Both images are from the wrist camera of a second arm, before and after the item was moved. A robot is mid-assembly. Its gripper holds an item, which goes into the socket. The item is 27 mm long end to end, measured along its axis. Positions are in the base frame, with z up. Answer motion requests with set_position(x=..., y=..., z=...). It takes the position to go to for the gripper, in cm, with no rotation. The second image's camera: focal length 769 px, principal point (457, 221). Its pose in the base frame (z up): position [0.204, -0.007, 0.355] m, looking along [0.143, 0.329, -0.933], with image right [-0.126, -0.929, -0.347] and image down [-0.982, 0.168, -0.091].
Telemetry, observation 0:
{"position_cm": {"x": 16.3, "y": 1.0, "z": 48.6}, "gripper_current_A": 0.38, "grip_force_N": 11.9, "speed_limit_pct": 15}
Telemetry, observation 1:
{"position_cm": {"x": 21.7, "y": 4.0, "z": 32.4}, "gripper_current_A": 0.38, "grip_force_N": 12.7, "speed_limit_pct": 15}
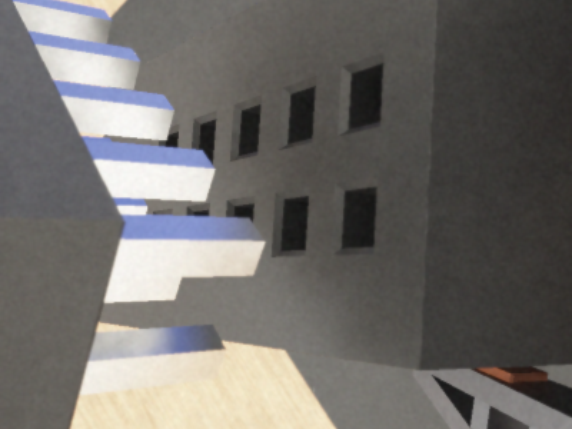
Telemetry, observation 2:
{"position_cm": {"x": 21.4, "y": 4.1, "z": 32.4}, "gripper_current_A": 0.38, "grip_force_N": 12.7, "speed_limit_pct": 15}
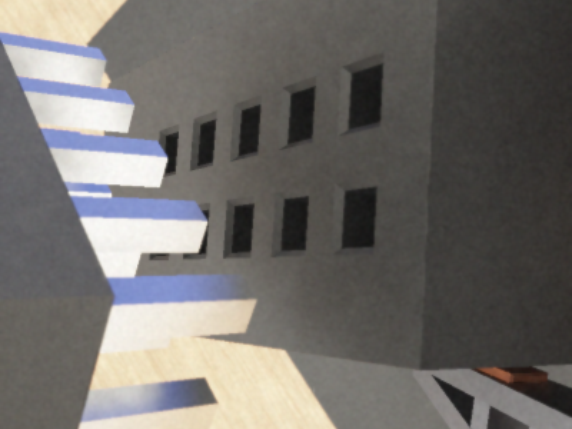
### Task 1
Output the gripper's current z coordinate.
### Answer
32.4 cm
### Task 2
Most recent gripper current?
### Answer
0.38 A
